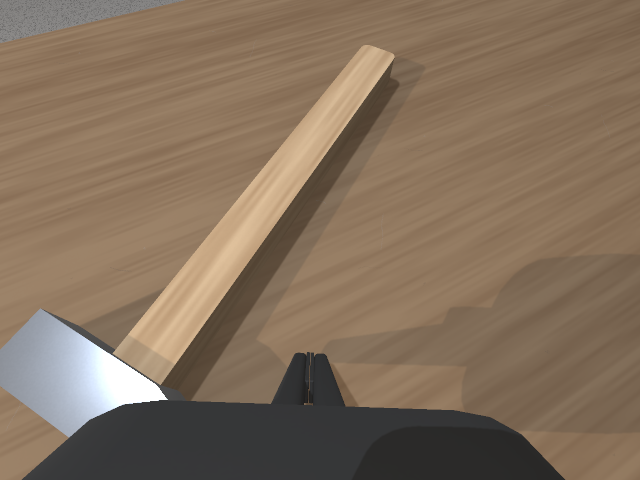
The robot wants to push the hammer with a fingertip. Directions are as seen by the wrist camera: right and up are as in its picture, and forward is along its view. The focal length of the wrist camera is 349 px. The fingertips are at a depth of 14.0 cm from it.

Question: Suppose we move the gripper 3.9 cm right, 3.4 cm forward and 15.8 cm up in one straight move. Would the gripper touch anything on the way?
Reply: No.
